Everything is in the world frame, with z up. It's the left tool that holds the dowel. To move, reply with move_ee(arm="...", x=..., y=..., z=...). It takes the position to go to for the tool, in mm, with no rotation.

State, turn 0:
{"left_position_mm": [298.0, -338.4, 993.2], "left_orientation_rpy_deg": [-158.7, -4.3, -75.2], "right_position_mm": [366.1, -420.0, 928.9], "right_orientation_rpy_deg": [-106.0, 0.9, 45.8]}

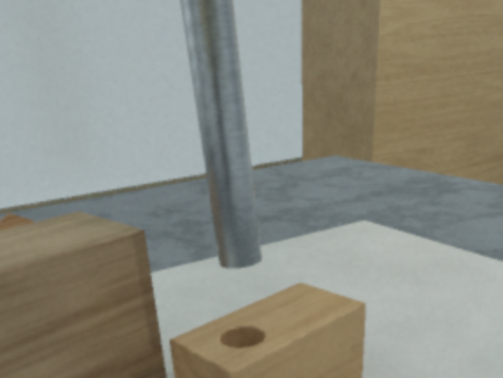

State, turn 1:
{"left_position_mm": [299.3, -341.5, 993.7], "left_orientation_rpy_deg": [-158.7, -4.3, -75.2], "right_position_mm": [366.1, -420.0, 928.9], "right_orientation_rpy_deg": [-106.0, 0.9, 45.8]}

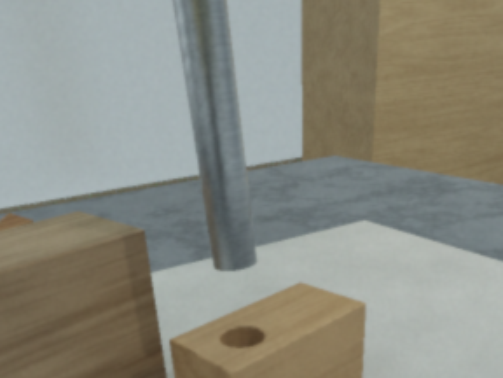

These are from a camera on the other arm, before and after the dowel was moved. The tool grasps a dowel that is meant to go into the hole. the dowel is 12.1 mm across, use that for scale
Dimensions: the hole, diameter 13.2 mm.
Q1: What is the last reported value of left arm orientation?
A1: [-158.7, -4.3, -75.2]

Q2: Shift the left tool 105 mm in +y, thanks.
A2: move_ee(arm="left", x=299.3, y=-236.5, z=993.7)
